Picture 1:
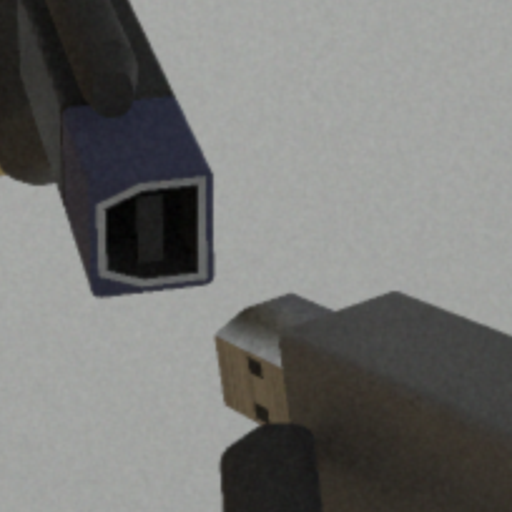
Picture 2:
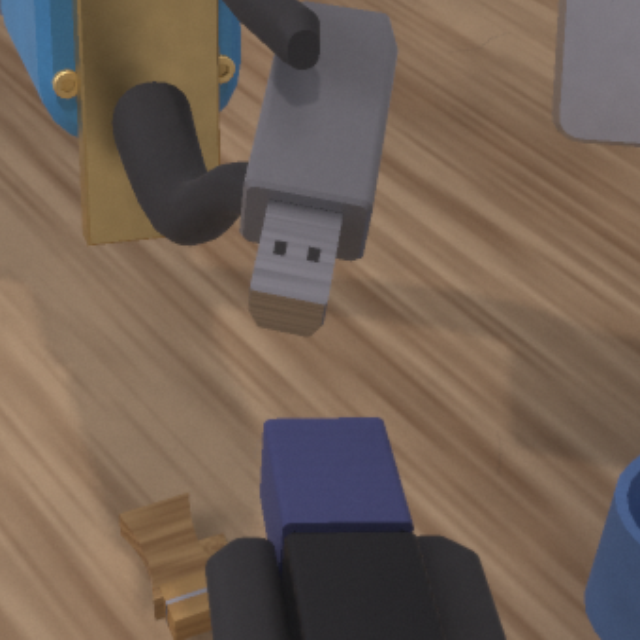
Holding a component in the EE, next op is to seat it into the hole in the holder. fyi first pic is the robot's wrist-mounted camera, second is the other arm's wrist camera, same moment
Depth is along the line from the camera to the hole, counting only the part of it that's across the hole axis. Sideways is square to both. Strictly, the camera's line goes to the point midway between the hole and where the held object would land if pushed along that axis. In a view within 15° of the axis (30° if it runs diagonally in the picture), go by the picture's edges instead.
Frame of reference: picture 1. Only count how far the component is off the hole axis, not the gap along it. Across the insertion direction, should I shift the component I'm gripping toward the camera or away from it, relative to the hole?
I should shift it toward the camera.

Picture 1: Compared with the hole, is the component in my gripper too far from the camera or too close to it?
It's too far from the camera.

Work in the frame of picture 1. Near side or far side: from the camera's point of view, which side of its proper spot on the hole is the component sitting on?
Far side

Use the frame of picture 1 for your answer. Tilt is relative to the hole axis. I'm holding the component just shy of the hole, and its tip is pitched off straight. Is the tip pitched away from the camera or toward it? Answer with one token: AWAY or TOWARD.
AWAY

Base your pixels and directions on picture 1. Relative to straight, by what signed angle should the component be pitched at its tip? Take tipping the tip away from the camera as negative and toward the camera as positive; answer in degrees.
+10°

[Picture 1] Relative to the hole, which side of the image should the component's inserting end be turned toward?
Right

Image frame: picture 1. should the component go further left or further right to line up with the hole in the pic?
further left

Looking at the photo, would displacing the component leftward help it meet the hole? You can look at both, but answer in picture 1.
Yes
